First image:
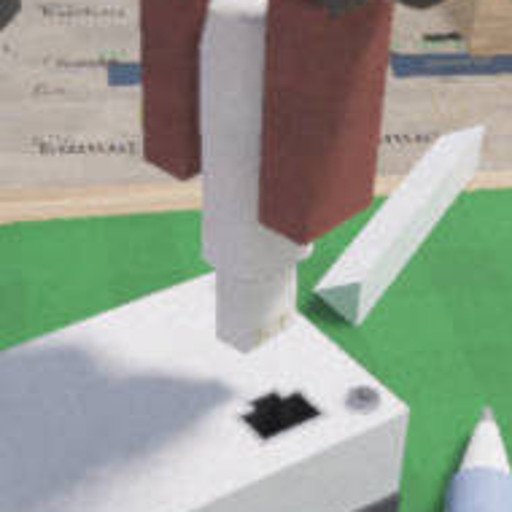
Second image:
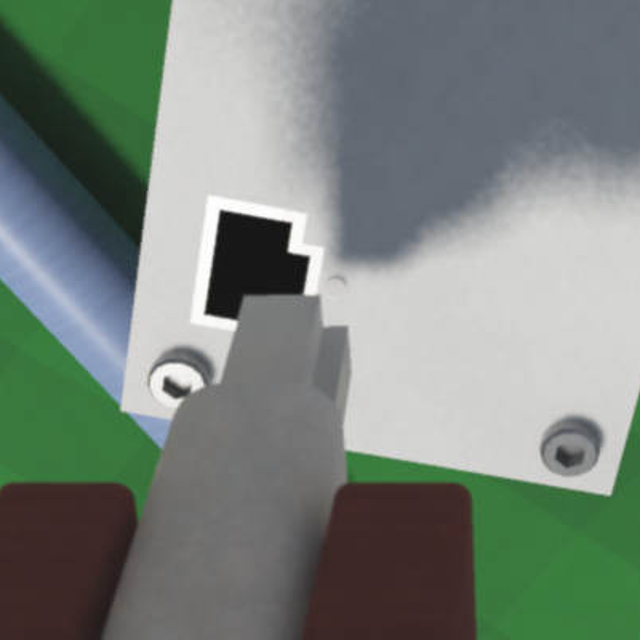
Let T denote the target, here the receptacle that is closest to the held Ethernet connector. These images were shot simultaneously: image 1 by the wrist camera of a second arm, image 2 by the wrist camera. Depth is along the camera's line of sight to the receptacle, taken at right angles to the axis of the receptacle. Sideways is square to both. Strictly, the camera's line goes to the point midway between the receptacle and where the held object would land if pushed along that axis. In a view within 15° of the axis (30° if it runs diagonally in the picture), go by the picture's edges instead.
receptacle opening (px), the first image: [281, 415]
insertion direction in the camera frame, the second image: [-0.01, -0.37, 0.93]
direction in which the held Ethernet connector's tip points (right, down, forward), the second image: [-0.05, -0.39, 0.92]
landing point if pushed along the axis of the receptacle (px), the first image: [252, 399]
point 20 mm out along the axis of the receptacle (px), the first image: [286, 320]
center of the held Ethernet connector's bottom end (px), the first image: [255, 333]
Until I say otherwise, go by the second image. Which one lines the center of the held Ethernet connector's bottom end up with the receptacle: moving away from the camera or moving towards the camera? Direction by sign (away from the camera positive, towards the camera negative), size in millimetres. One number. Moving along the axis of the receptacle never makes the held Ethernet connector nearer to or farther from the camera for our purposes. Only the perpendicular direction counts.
2.4
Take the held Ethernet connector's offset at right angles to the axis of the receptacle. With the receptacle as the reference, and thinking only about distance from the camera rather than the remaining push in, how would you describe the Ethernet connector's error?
Closer to the camera than the target
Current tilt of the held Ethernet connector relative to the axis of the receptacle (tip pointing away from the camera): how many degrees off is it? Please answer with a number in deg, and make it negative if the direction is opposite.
-1
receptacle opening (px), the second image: [247, 269]
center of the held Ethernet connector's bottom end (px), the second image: [288, 349]
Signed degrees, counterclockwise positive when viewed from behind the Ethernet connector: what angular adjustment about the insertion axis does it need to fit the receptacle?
-12
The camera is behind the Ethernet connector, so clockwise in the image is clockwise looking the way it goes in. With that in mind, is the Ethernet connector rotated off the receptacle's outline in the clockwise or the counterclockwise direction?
It's rotated off in the counterclockwise direction.
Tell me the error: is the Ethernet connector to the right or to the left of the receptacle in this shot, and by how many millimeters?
To the right, 5.9 millimeters
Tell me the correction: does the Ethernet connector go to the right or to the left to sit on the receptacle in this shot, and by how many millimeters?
To the left, 5.9 millimeters
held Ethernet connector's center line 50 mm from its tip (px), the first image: [262, 38]
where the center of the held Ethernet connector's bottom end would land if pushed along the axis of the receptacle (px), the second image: [312, 266]
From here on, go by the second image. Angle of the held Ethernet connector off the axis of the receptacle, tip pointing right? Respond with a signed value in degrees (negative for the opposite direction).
-2
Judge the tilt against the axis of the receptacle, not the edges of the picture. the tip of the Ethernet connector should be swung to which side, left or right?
right
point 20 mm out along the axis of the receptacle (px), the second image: [201, 391]
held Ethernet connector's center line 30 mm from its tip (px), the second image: [231, 599]
